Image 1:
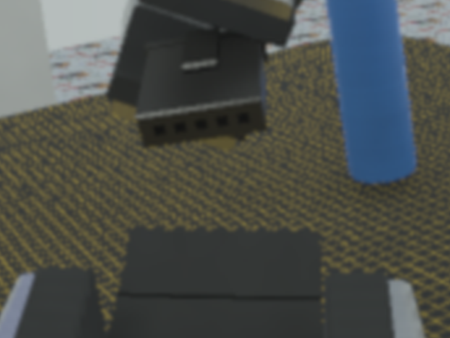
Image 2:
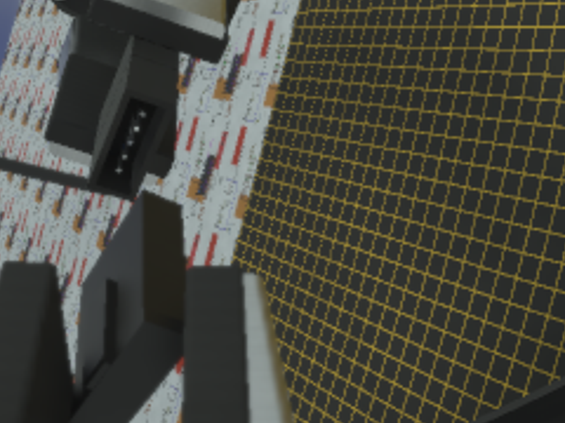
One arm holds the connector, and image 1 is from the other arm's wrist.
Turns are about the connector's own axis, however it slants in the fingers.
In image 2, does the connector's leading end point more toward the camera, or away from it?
away
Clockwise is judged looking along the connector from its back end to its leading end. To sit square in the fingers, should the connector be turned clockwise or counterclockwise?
counterclockwise
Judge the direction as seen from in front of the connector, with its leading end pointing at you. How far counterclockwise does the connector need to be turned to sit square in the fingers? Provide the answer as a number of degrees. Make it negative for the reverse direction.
-29
